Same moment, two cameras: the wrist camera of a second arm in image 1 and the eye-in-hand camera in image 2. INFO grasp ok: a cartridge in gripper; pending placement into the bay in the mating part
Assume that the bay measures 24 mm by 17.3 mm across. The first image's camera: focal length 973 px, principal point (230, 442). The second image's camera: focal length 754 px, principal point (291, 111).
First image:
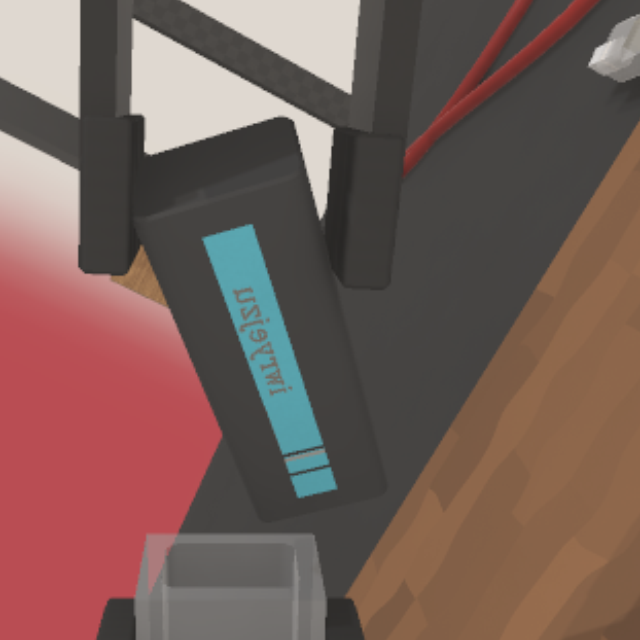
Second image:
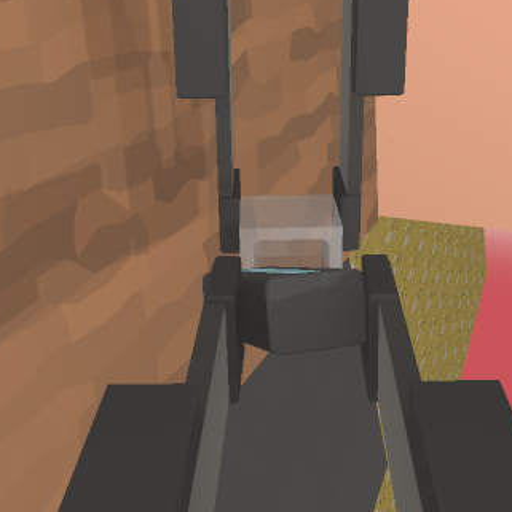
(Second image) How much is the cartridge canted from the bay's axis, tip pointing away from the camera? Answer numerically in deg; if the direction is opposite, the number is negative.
25.1
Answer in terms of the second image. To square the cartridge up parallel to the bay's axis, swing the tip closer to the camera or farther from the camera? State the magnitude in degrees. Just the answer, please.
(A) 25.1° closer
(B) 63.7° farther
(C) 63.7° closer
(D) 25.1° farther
A
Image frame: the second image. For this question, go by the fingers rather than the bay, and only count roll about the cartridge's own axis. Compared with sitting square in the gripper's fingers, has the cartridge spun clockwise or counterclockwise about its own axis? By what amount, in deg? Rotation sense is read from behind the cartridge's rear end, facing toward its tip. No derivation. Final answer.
counterclockwise, 4.3°
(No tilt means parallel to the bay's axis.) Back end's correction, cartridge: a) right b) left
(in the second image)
b
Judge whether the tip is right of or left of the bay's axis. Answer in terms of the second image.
left
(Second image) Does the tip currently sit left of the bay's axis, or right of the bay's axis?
left
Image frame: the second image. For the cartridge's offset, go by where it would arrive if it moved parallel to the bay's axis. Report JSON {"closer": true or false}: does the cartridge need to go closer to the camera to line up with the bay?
{"closer": true}
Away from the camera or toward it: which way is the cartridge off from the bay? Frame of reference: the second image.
away
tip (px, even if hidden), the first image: (318, 476)
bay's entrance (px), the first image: (230, 564)
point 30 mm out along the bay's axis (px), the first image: (230, 406)
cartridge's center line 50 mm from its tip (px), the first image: (240, 247)
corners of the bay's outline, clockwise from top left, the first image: (166, 543), (294, 543), (300, 587), (160, 587)
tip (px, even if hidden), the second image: (241, 297)
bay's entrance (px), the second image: (291, 264)
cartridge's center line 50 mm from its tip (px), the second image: (298, 307)
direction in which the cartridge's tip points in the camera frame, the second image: [-0.32, 0.18, 0.93]
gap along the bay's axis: 16.2 mm
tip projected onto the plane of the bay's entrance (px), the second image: (242, 272)
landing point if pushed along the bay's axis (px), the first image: (315, 559)
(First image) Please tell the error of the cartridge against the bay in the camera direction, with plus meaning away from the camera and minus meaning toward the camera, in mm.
+2.8 mm
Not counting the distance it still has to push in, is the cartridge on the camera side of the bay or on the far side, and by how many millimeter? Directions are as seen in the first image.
On the far side, 2.8 mm.
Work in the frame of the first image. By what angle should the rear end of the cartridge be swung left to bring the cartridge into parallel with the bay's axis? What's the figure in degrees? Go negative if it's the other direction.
-15.1
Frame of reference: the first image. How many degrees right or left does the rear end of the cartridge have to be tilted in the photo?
15.1° right.
